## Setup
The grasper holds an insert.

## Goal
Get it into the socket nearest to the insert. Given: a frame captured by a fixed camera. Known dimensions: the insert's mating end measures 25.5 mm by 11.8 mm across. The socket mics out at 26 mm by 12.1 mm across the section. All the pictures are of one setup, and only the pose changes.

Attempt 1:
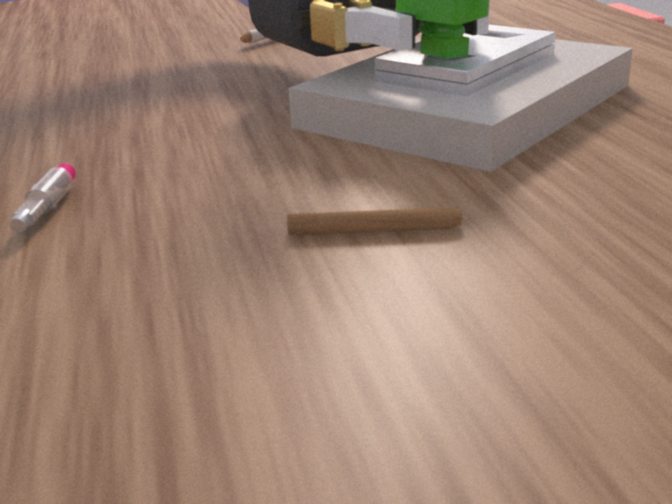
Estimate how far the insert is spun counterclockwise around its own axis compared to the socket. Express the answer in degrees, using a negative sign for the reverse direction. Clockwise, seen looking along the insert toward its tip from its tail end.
0

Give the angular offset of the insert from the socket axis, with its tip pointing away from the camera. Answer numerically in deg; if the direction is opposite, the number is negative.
-1

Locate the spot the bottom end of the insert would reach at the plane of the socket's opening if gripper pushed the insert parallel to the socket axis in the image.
x=439, y=57

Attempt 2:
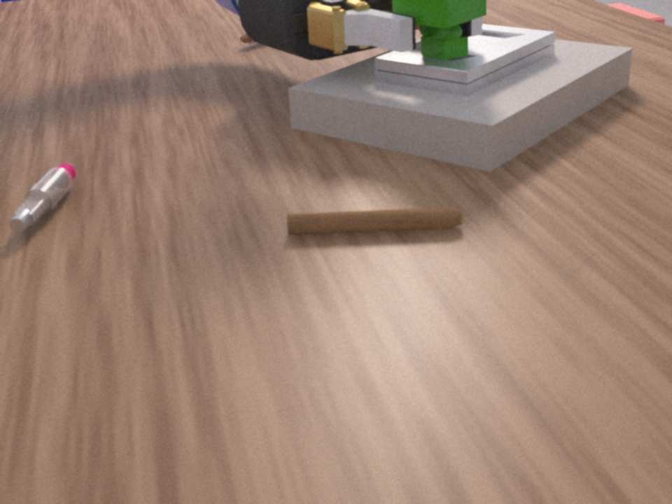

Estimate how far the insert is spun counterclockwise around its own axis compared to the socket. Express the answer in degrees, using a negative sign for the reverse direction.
-9

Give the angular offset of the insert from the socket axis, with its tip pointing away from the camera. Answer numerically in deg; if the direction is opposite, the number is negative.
1

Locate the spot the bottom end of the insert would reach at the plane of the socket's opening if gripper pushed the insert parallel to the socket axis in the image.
x=440, y=56

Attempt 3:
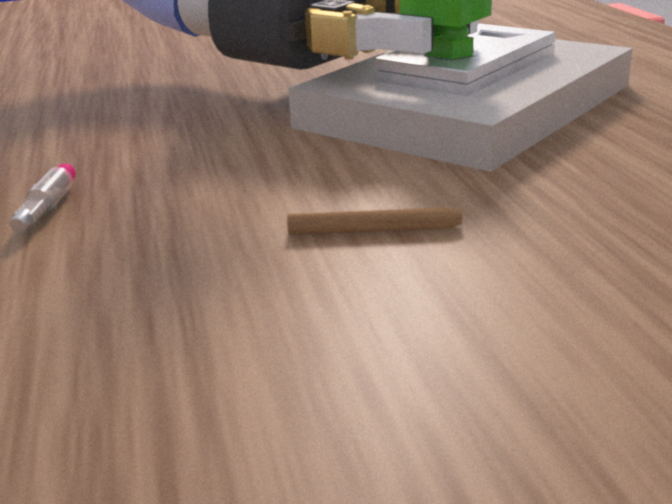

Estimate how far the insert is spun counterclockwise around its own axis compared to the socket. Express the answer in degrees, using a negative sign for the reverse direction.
0

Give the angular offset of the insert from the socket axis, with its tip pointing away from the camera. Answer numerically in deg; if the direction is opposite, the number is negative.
0

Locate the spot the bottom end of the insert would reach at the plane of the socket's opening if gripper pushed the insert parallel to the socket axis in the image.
x=445, y=55

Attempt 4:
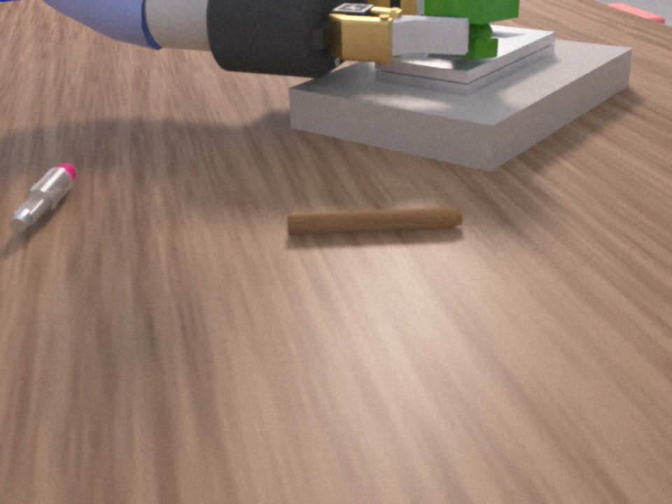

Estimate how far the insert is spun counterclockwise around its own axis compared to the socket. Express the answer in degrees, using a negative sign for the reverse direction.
-7

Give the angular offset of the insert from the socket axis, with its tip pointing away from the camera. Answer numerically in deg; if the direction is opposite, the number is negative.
-3

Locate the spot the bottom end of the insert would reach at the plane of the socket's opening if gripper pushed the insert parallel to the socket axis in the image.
x=468, y=58

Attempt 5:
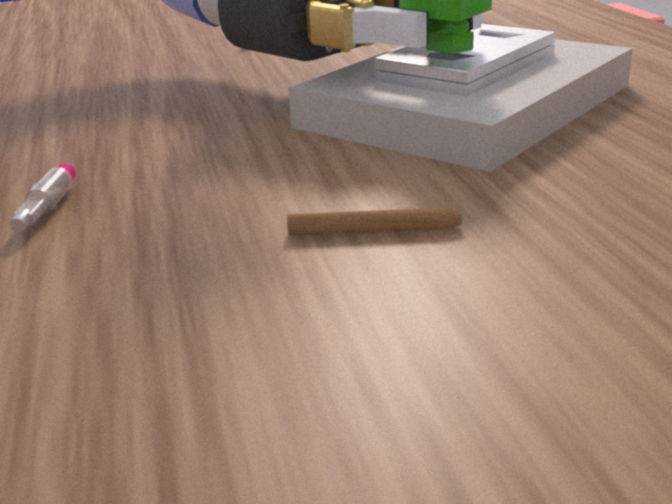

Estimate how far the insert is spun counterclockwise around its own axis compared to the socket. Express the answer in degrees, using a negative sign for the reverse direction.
0

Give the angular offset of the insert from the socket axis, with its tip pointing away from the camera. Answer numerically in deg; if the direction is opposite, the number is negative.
0

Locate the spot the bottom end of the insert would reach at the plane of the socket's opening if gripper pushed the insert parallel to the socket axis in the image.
x=445, y=55

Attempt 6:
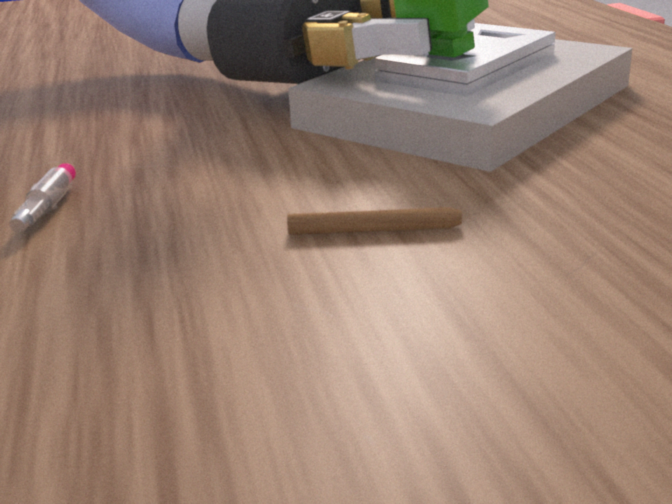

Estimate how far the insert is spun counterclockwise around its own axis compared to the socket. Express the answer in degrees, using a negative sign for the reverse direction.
0

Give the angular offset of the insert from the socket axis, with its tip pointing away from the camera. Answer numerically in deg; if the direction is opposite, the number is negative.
10

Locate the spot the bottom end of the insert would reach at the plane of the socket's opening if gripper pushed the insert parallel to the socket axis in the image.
x=447, y=54
